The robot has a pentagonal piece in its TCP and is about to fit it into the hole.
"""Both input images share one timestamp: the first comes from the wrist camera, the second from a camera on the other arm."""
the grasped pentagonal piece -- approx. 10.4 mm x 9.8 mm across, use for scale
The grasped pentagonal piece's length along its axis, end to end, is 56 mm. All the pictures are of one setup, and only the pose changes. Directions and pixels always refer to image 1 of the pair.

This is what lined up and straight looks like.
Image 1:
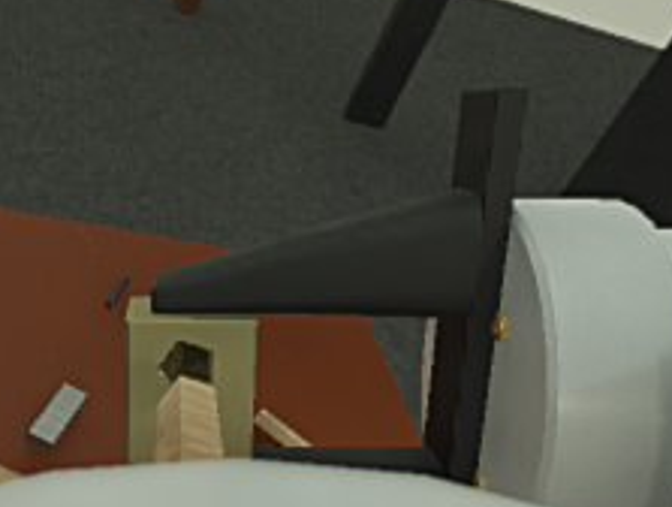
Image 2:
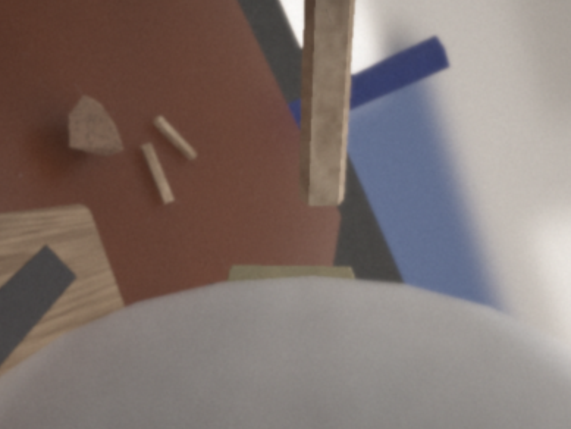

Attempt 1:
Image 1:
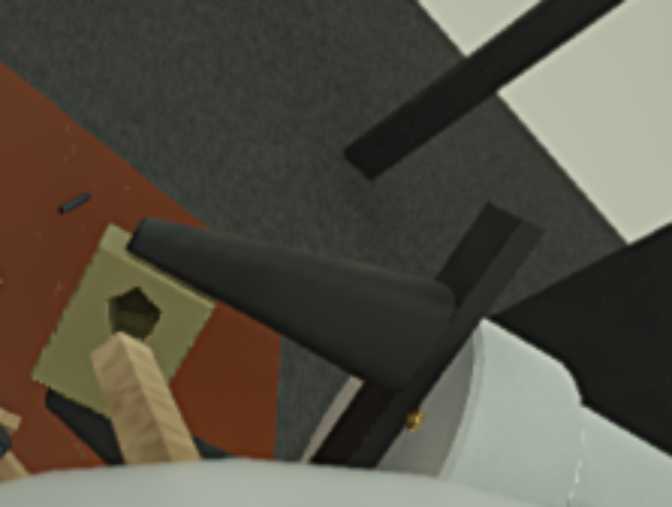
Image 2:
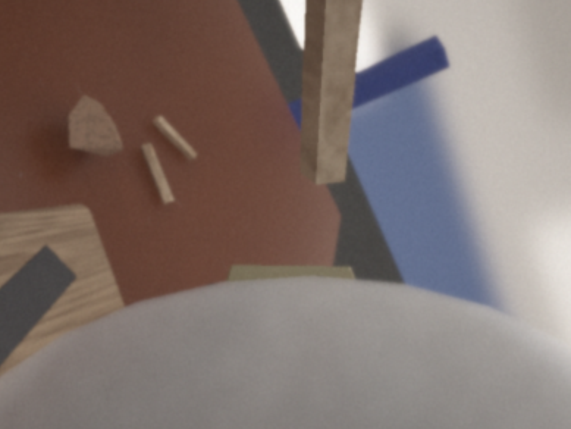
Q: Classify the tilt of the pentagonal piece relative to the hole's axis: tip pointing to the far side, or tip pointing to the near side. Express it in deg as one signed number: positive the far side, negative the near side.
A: -5
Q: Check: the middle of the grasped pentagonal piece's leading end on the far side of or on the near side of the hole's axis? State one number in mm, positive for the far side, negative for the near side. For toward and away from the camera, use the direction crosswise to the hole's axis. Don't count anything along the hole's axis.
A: 0
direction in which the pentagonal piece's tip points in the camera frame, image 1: [-0.25, -0.49, 0.84]
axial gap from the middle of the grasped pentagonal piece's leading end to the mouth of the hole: 27 mm

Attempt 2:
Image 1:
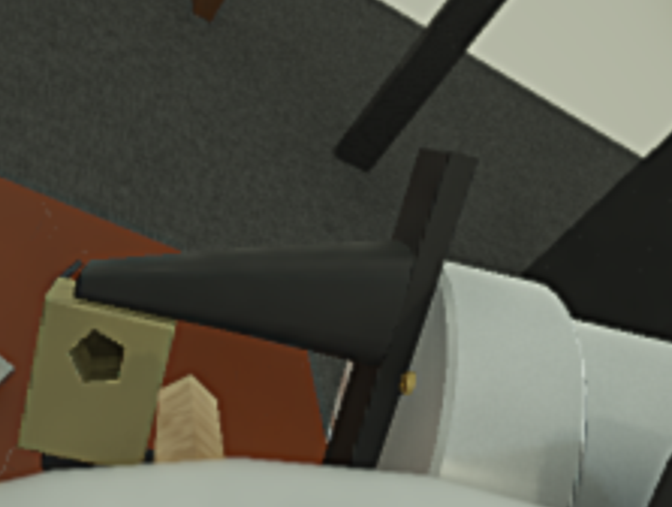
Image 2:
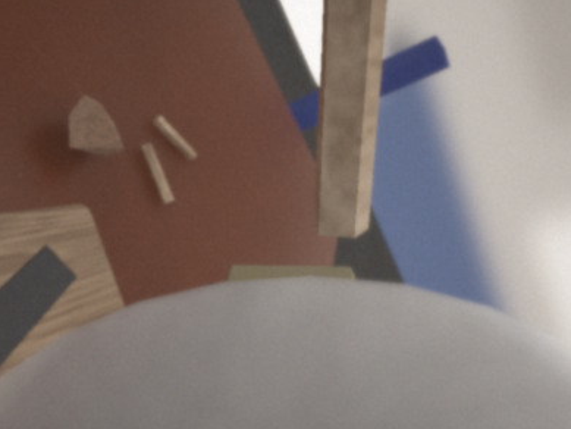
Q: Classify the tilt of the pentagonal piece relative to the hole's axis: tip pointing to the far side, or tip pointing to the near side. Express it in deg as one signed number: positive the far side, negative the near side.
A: 0
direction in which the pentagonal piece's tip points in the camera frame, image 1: [0.00, -0.31, 0.95]
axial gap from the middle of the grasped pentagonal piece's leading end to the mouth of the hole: 20 mm
